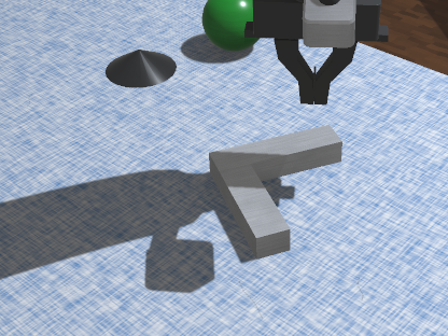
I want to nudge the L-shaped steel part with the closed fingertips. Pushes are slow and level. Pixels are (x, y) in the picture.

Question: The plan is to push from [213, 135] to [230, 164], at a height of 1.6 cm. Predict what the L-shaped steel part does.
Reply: It slides, and turns counterclockwise by about 15° (seen from above).
